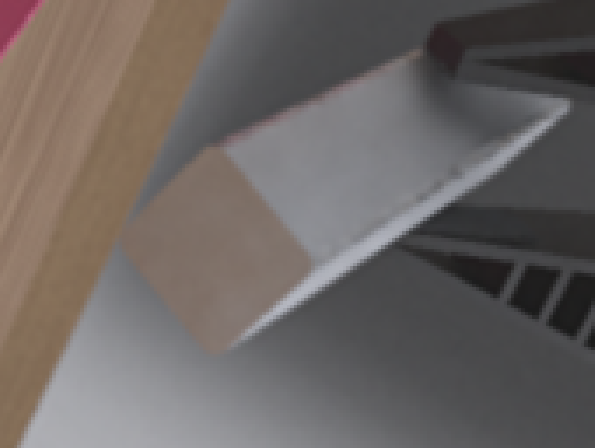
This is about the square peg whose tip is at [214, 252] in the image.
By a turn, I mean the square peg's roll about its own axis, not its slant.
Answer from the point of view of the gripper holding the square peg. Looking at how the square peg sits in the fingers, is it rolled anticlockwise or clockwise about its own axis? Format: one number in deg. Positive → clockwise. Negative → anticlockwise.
-23
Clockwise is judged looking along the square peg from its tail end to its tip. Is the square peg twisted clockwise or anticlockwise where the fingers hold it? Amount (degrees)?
anticlockwise, 23 degrees
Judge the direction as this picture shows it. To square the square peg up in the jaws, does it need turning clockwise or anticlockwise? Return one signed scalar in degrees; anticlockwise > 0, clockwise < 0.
23
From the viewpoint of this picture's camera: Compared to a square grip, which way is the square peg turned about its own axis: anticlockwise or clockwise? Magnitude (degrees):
clockwise, 23 degrees
